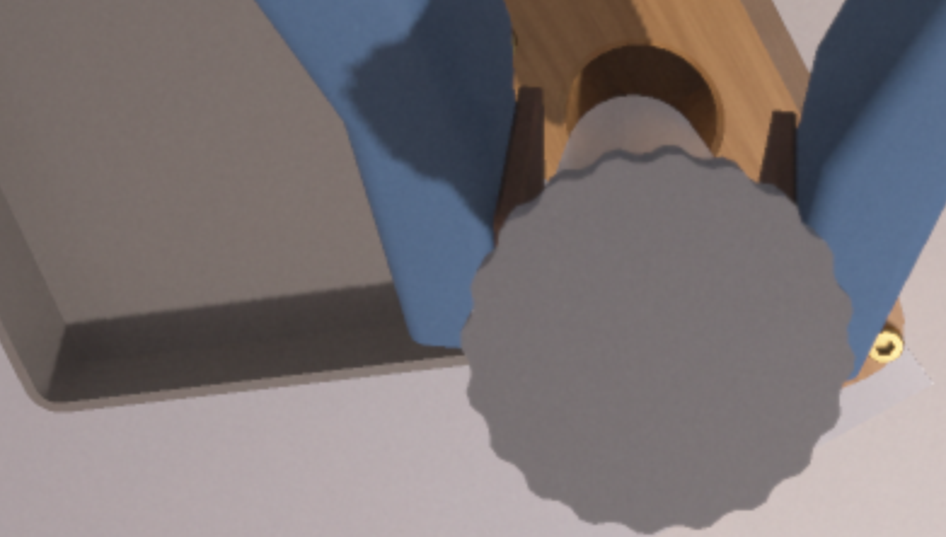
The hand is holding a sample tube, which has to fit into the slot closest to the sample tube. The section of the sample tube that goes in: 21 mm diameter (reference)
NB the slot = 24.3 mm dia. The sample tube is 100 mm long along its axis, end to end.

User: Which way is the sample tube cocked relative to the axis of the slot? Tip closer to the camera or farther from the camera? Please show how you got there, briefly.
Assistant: If it were straight, the sample tube would be seen about 23° from end-on
It's seen about 7° from end-on
Its rear end leans 23 - 7 = 16° closer to the camera, so its tip points farther from the camera
=> farther
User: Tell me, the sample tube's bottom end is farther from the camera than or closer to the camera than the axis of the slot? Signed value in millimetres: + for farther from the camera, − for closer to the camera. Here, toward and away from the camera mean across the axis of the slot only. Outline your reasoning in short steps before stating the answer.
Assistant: Tip at x=633, y=166, slot at x=640, y=122
Gap along the axis ≈ 12.3 mm
Pushed straight in, it lands at x=639, y=136
Its miss has a component of 14.5 px farther from the camera
Scale that way ≈ 5.95 px/mm
Offset = 14.5 / 5.95 = 2.4 mm
=> 2.4
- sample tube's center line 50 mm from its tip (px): x=641, y=223
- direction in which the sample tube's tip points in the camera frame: [-0.05, -0.23, 0.97]
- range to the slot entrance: 18.5 cm
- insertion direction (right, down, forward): [0.05, -0.48, 0.88]
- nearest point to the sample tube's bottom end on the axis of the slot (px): x=634, y=150
